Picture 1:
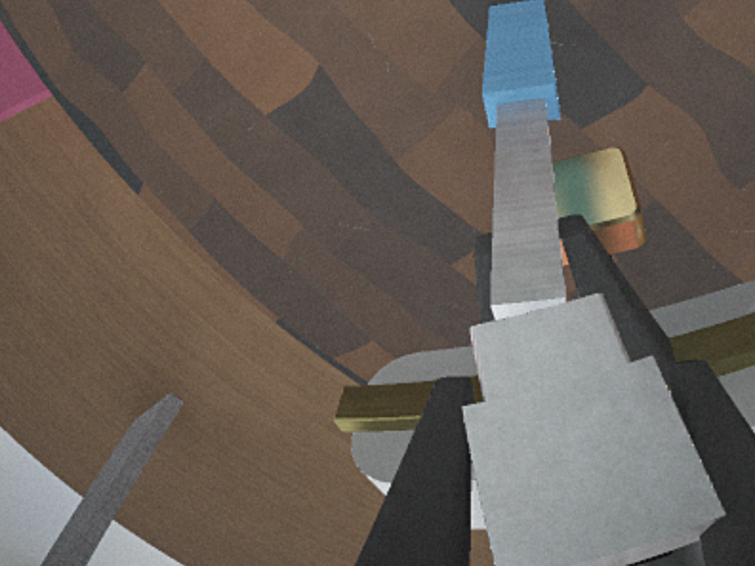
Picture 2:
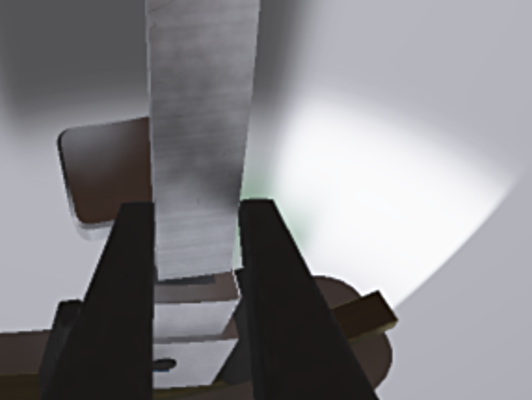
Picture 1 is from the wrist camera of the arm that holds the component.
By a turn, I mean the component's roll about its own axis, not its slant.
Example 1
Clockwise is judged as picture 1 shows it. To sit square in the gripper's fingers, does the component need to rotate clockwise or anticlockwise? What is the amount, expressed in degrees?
clockwise, 7 degrees

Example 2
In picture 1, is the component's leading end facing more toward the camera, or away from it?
away

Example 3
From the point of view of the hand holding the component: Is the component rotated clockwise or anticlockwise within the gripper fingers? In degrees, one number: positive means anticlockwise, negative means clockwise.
7
